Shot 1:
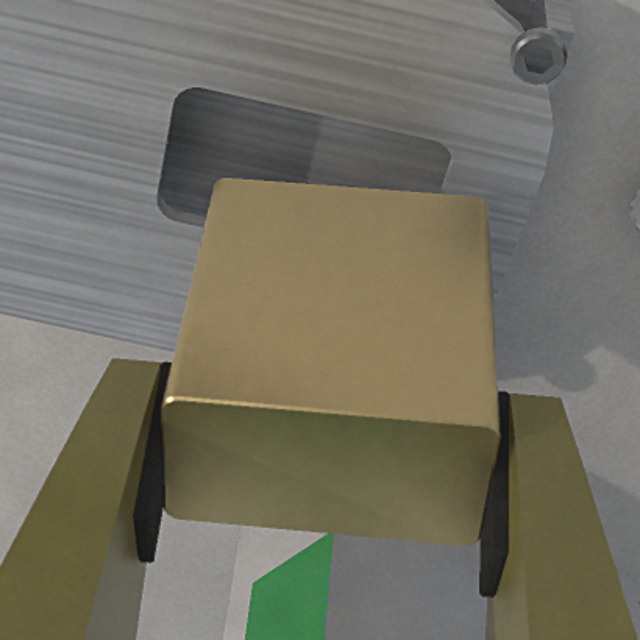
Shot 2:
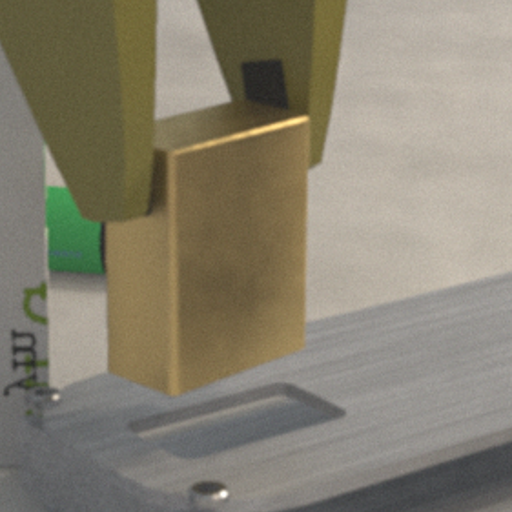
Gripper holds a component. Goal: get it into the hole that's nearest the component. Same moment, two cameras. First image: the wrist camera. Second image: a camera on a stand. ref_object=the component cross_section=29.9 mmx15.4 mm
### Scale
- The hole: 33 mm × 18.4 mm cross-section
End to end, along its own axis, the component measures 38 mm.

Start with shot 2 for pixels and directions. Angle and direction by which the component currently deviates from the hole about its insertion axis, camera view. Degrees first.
10° counterclockwise

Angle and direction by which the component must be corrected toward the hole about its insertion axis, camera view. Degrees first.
10° clockwise

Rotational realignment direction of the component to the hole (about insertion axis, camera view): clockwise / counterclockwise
clockwise

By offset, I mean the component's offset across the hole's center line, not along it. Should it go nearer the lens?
No

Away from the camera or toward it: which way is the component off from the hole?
toward

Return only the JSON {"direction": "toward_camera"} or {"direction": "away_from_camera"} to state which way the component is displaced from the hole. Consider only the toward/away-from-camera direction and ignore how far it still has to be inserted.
{"direction": "toward_camera"}

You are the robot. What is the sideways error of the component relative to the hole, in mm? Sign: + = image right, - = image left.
-5 mm

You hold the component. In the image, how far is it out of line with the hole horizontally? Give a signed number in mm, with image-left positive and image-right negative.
+5 mm

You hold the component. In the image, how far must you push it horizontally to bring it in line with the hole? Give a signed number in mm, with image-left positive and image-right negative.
-5 mm
